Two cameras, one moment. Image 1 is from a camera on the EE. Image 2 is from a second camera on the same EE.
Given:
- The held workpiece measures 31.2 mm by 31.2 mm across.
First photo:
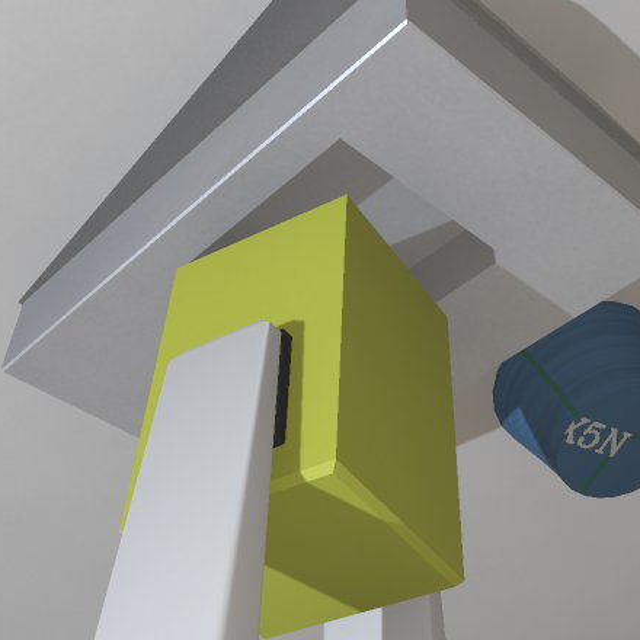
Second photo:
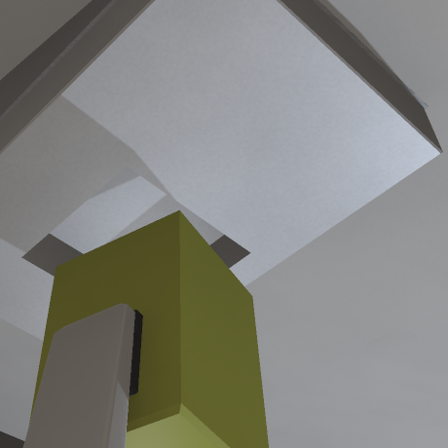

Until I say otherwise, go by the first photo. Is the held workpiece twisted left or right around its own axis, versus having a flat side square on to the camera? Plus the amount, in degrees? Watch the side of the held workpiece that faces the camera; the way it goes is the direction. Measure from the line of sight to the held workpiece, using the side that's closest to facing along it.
35° left
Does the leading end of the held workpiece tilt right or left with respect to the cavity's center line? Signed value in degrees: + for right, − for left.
1
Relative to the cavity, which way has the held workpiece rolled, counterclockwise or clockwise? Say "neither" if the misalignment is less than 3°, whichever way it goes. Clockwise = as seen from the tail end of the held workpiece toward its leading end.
clockwise
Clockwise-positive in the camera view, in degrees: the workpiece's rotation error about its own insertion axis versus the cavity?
15°
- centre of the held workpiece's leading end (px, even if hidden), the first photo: (315, 288)
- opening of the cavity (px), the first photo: (346, 259)
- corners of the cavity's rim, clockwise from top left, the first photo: (188, 262), (340, 138), (504, 256), (351, 359)
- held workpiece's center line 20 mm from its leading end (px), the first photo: (307, 392)
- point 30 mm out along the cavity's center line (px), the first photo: (344, 413)
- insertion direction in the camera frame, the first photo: [0.00, -0.62, 0.78]
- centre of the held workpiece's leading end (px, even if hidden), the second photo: (156, 278)
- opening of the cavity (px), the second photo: (136, 255)
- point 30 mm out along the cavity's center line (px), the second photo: (126, 366)
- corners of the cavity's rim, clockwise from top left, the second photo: (21, 257), (126, 166), (251, 252), (143, 328)
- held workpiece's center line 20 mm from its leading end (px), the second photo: (154, 354)
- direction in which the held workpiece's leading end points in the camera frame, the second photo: [-0.02, -0.63, 0.78]
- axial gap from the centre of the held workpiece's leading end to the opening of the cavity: 6.7 mm
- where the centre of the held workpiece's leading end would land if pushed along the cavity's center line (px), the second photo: (157, 256)
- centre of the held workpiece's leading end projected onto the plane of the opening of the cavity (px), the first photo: (316, 258)
